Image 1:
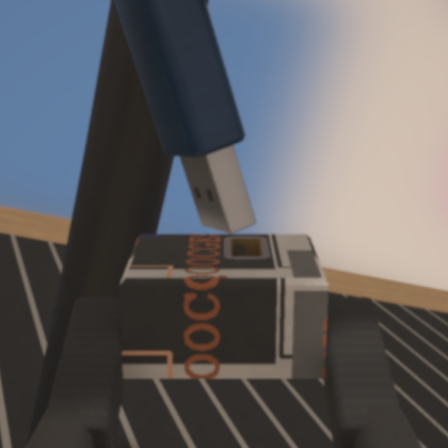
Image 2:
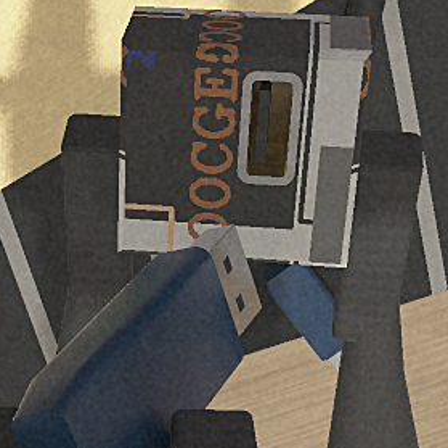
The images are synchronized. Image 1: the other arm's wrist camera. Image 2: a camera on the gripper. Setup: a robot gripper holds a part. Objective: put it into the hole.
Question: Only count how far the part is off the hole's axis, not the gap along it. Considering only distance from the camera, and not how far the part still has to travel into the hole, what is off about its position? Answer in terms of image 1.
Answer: It is too close to the camera
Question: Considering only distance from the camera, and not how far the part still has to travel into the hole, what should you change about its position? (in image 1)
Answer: Move it farther from the camera
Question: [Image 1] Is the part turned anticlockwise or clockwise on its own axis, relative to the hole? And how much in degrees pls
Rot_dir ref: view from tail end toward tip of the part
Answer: 22 degrees anticlockwise
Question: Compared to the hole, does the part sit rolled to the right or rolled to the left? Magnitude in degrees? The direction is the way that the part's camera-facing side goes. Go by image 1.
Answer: 22 degrees right
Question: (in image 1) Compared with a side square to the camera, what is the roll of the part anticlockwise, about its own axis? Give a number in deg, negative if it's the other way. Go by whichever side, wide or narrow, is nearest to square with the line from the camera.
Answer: 19
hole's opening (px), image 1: (246, 247)
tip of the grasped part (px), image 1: (228, 225)
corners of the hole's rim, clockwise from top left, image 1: (230, 238), (260, 238), (263, 257), (231, 257)
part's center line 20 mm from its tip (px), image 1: (187, 93)
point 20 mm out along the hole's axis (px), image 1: (247, 127)
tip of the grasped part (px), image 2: (233, 268)
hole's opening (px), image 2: (269, 129)
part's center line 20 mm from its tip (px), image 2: (175, 336)
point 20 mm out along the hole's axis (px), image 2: (263, 191)
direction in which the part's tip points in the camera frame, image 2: [0.43, -0.49, 0.76]
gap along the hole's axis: 7.6 mm
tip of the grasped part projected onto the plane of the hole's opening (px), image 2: (237, 244)
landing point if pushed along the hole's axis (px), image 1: (228, 274)
